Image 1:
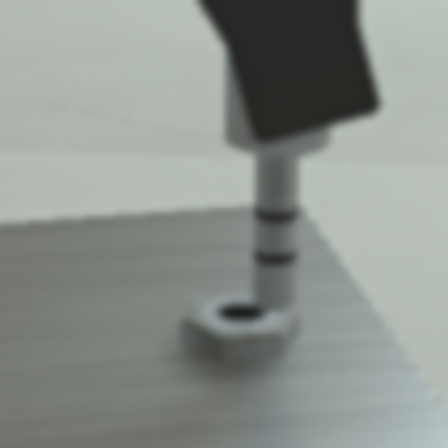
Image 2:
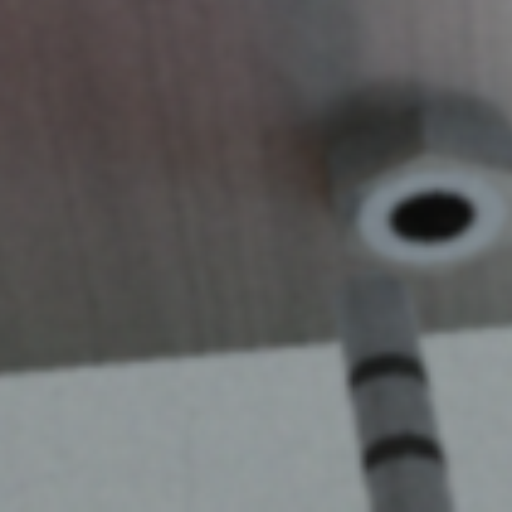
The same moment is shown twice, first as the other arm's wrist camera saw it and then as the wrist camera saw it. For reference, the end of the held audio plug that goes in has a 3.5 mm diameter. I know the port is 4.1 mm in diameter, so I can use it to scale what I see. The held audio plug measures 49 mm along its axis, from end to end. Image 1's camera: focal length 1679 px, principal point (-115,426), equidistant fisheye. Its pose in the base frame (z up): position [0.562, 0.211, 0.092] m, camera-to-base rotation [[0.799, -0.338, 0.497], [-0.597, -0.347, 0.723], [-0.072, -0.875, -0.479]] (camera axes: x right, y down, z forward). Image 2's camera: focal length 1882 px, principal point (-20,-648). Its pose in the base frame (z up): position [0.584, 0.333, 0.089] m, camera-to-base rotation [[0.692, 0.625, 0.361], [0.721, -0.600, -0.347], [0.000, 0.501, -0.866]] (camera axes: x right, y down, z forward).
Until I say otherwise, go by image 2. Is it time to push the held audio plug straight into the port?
No. Move the held audio plug 3 mm right and 2 mm to the near side. Then guide it straight in.
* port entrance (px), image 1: (241,313)
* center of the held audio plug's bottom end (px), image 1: (273,306)
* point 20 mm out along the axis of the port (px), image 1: (244,76)
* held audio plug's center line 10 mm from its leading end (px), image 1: (276,187)
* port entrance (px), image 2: (431,216)
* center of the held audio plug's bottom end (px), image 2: (369,287)
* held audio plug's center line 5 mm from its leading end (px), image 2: (390,394)
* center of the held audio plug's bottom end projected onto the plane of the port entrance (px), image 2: (362,248)
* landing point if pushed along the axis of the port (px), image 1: (272,329)
